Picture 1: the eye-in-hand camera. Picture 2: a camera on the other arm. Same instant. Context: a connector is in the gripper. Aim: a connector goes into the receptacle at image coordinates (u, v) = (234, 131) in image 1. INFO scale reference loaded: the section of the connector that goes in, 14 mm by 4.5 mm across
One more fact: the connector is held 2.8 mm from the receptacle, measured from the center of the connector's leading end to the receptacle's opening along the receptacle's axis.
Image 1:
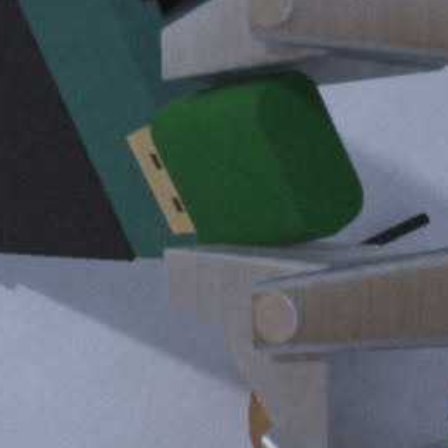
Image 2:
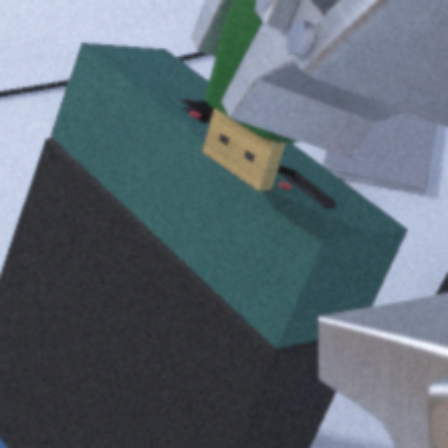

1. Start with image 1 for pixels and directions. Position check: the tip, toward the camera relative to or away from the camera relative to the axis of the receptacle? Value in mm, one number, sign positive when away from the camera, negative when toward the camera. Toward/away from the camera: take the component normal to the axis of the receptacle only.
-15.9
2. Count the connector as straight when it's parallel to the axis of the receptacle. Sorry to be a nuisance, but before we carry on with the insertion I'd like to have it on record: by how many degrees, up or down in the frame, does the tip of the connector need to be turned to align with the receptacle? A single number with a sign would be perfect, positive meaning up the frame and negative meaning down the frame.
+3°
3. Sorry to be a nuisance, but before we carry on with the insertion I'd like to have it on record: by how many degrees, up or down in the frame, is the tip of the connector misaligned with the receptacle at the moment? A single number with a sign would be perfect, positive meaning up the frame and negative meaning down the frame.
-3°
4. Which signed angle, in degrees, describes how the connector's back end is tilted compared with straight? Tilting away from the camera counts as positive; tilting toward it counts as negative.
-5°
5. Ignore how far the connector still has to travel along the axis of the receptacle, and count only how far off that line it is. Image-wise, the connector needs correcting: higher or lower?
Higher
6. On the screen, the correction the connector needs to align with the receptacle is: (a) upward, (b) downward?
(a) upward
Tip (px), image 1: [161, 177]
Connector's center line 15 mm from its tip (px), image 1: [231, 166]
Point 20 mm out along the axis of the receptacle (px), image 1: [344, 116]
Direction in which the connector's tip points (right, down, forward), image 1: [-0.46, 0.09, 0.88]
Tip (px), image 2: [239, 170]
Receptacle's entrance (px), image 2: [305, 185]
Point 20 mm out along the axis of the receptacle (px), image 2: [349, 82]
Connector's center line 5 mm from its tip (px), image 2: [248, 142]
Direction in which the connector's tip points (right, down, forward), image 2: [-0.26, 0.92, 0.30]
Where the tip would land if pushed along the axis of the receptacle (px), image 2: [233, 185]
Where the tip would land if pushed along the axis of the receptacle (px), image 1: [149, 178]
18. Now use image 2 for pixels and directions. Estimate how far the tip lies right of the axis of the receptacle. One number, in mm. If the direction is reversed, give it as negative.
-11.0
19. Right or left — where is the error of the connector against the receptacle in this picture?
Left
